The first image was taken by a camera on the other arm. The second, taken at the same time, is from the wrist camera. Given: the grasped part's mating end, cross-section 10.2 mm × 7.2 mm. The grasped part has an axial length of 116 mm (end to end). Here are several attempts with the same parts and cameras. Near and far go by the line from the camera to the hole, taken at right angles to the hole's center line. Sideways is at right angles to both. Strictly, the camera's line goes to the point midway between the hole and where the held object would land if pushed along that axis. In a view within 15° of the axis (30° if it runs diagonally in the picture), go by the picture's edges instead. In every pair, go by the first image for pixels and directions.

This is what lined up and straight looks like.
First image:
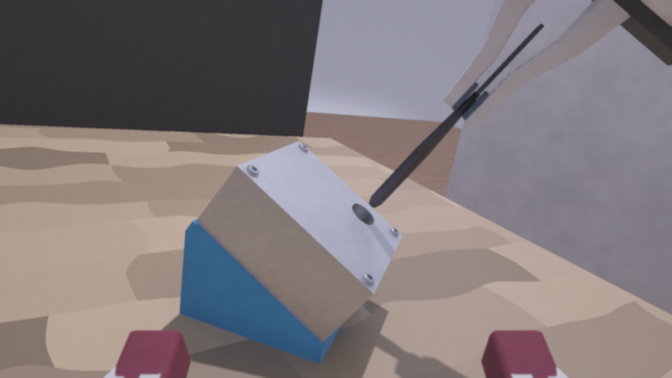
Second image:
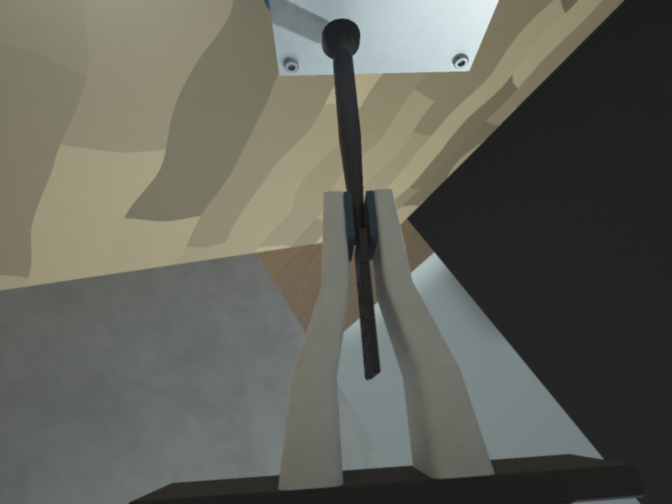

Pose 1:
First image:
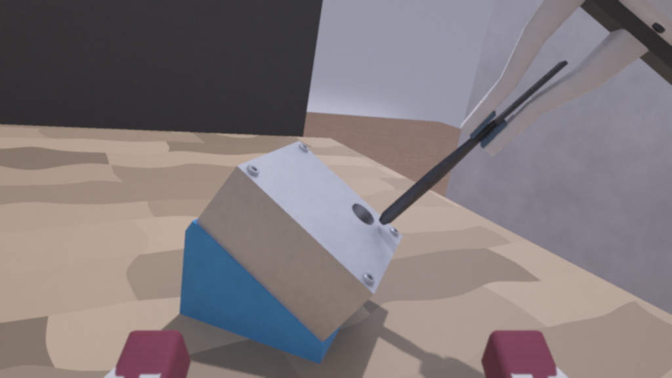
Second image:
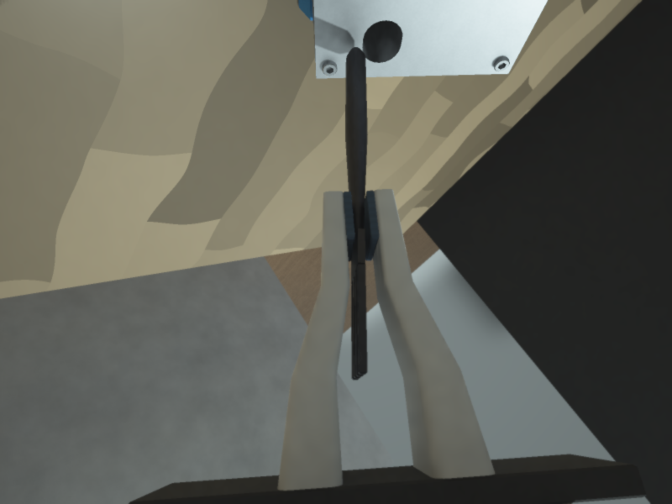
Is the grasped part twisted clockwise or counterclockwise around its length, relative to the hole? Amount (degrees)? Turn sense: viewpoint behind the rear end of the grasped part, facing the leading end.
2 degrees clockwise

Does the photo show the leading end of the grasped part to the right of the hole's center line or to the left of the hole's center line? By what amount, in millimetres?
10 mm right

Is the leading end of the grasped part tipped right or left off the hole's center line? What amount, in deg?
4 degrees left

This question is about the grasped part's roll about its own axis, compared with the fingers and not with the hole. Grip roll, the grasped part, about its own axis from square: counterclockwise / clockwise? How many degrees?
2 degrees clockwise

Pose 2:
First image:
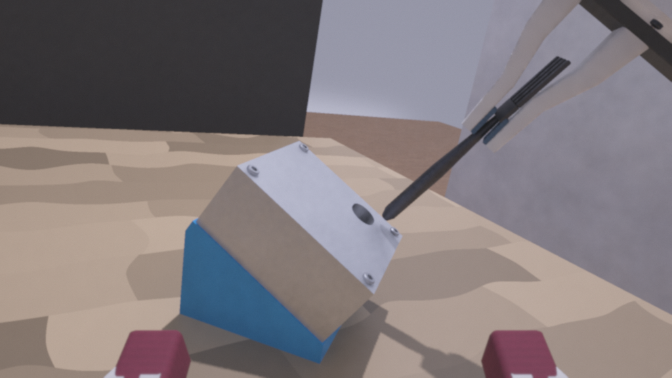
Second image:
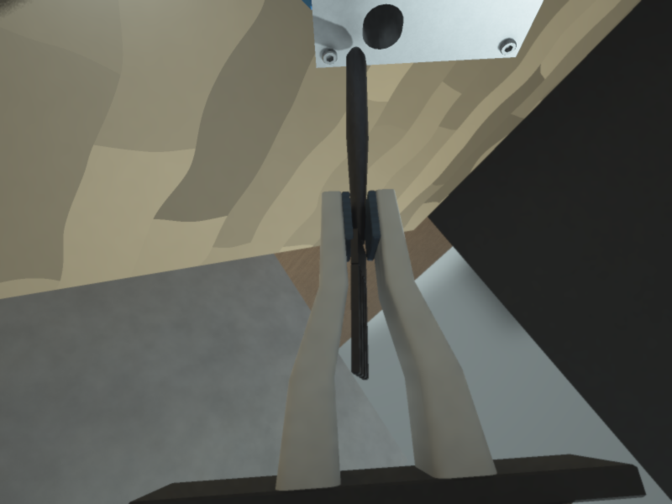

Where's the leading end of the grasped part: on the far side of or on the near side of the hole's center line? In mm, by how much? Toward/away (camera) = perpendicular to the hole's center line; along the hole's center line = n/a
7 mm to the far side

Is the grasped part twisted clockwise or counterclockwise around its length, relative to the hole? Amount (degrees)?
11 degrees counterclockwise

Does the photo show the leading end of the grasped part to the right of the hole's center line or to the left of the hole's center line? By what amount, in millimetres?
10 mm right

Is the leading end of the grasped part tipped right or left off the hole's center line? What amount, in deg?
4 degrees left

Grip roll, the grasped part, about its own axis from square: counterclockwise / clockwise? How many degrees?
13 degrees counterclockwise

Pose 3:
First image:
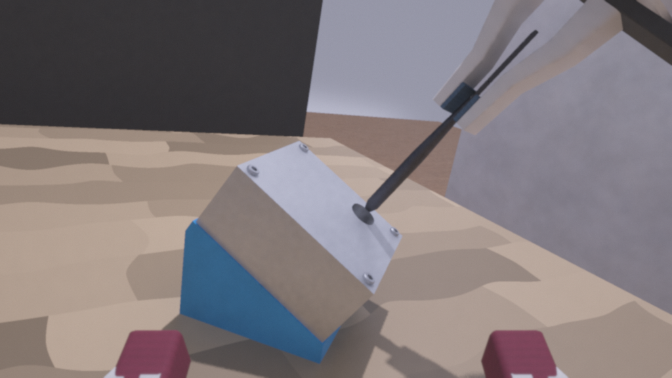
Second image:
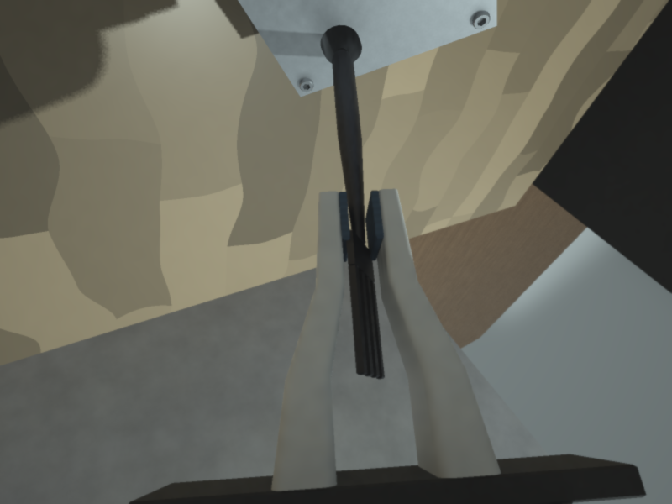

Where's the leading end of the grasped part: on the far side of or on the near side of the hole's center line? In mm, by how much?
0 mm

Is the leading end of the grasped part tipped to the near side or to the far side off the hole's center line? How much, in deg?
0 degrees

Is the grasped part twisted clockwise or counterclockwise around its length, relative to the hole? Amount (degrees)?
0 degrees

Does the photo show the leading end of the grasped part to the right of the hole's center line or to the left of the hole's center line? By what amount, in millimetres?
0 mm

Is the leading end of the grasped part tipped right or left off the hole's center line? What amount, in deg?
0 degrees

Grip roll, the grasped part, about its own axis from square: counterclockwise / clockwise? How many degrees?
23 degrees counterclockwise

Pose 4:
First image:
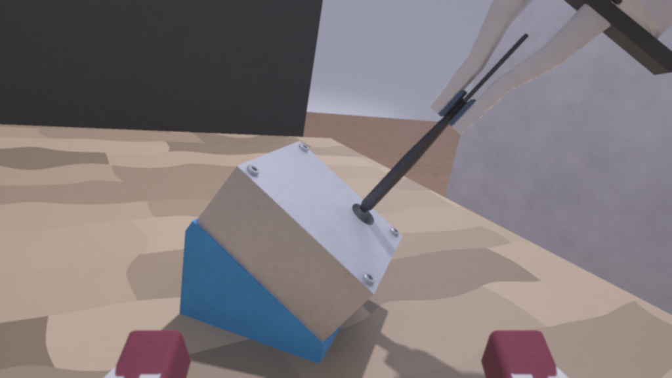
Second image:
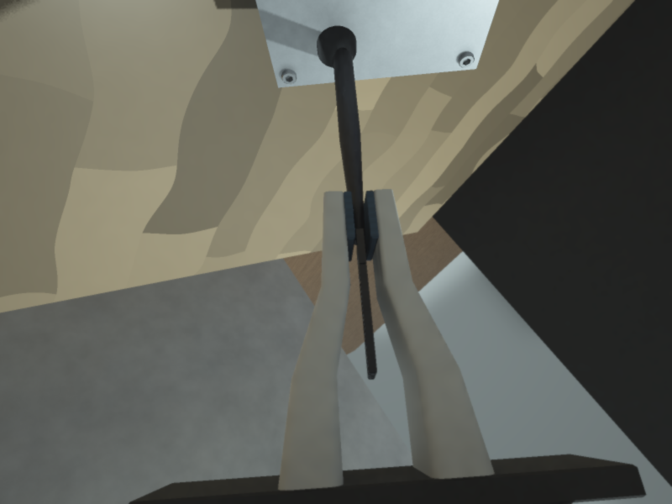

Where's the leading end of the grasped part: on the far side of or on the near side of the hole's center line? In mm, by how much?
2 mm to the far side

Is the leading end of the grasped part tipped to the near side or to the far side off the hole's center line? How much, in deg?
0 degrees

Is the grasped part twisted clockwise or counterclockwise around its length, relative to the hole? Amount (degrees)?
0 degrees

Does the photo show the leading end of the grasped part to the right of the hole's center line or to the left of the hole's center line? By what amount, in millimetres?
2 mm left

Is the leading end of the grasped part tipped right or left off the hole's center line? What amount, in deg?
0 degrees

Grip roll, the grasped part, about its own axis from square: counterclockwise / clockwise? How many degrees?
5 degrees counterclockwise

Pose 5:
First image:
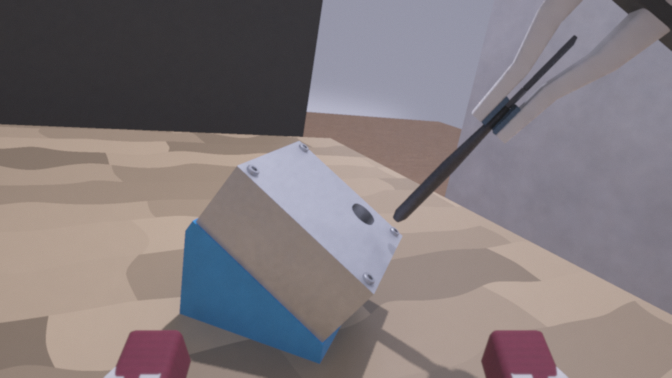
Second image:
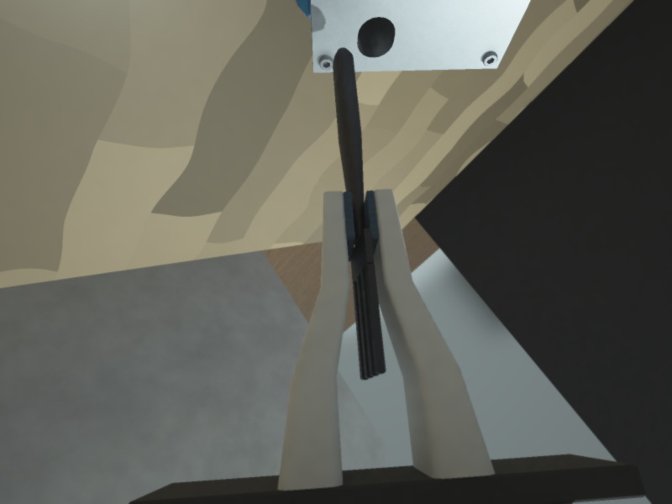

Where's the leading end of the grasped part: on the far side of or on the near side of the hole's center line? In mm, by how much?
2 mm to the near side

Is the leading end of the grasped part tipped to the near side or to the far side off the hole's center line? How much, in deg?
0 degrees

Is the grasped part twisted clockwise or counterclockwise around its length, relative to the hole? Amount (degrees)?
8 degrees clockwise

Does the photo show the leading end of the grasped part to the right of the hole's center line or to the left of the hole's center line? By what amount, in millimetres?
14 mm right

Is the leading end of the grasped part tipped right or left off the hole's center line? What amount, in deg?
0 degrees

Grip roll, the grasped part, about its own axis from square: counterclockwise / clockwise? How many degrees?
8 degrees clockwise
